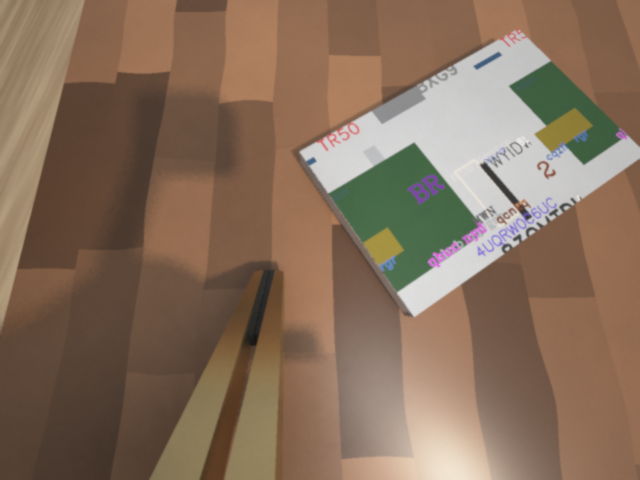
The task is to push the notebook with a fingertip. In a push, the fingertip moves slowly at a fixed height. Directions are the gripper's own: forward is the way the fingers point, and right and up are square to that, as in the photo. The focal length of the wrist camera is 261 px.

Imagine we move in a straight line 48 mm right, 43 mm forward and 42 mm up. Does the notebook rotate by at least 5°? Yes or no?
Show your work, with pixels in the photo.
The push goes from [270, 275] to [373, 149].
In the photo, it goes mostly up.
The center of mass is at [466, 159].
The push's line passes left of the center of mass.
Pushing up, left of the center of mass, turns it clockwise.
Answer: Yes
